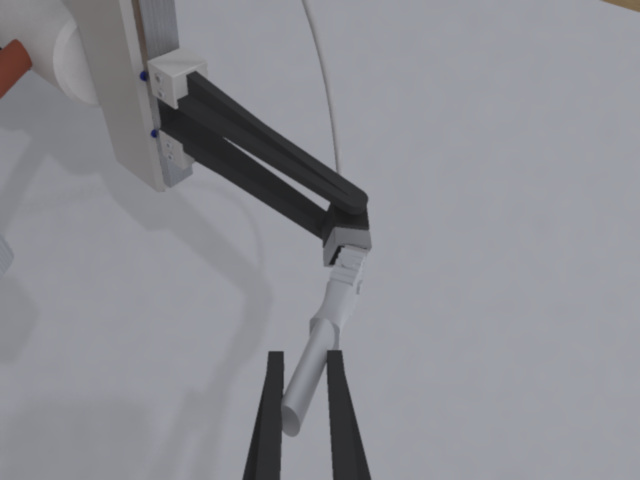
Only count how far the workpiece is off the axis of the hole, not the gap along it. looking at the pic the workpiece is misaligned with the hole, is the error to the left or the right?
to the right
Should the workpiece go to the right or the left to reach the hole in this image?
The left
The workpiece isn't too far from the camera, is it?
No, it isn't.
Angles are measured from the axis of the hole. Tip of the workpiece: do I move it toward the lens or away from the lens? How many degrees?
Toward the lens, 16.9°
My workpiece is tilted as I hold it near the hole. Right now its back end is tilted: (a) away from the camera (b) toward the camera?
b
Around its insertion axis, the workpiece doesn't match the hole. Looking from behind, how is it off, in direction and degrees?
Counter-clockwise by 15.5°
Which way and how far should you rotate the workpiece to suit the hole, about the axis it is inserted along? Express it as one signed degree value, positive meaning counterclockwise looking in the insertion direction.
-15.5°
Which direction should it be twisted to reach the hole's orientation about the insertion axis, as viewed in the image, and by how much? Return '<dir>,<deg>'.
clockwise,15.5
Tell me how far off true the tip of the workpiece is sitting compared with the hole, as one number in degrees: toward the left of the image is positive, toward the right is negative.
-19.9°
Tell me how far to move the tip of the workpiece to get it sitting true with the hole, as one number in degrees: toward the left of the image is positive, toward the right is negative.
19.9°
